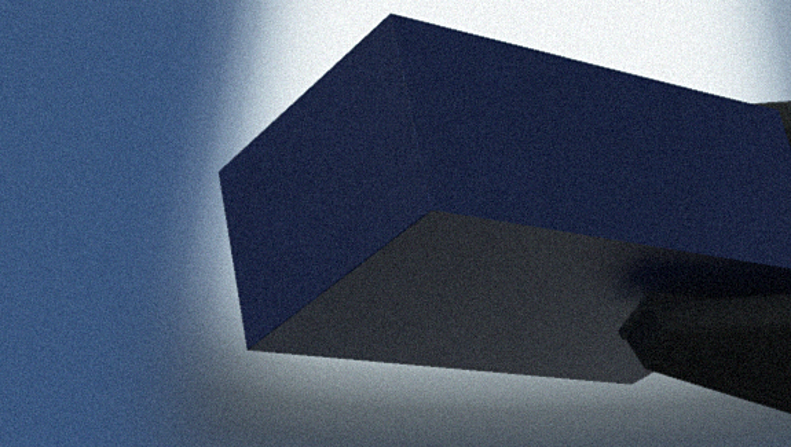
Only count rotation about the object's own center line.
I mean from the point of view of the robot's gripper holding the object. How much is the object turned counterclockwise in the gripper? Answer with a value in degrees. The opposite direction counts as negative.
+20
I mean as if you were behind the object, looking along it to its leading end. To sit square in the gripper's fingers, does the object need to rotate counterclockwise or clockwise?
Clockwise
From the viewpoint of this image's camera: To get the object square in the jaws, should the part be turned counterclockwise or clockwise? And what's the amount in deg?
20° counterclockwise
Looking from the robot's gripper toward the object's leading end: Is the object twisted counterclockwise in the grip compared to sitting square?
Yes
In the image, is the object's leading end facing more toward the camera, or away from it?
Toward
